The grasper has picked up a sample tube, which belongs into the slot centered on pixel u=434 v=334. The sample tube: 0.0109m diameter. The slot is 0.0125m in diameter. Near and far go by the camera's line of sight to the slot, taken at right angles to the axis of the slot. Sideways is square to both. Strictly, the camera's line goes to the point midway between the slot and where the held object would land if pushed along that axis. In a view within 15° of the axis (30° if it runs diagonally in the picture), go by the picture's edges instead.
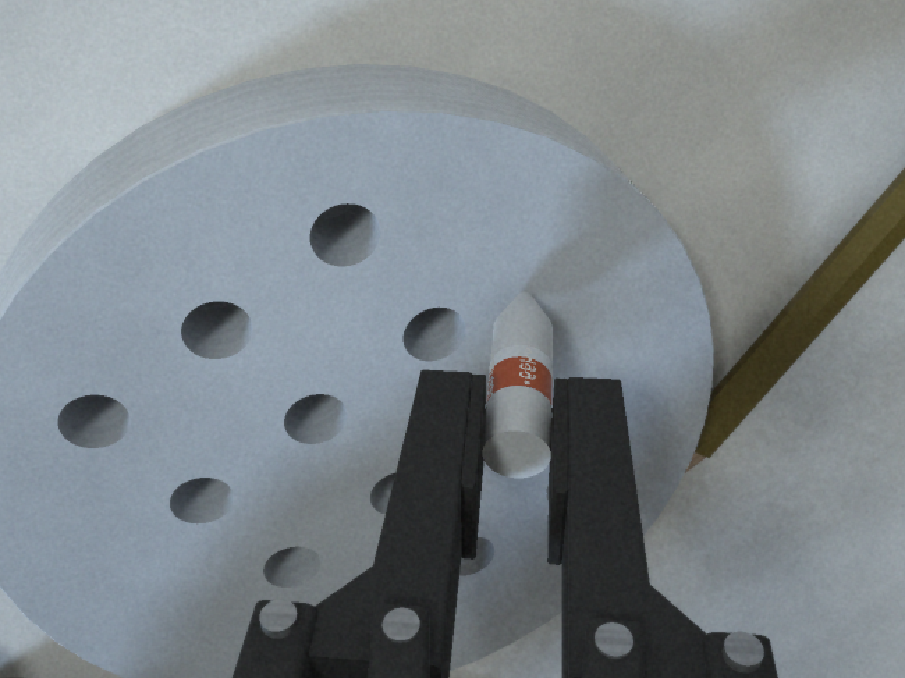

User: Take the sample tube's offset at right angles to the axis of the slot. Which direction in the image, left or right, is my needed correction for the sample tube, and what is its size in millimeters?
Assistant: Left, 18.6 mm
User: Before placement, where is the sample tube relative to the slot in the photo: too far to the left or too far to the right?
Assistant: It's too far to the right.
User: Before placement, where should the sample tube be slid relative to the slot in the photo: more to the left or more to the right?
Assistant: It should be slid more to the left.
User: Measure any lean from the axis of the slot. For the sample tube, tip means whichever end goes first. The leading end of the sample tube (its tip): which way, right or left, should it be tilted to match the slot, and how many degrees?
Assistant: Left, 21°
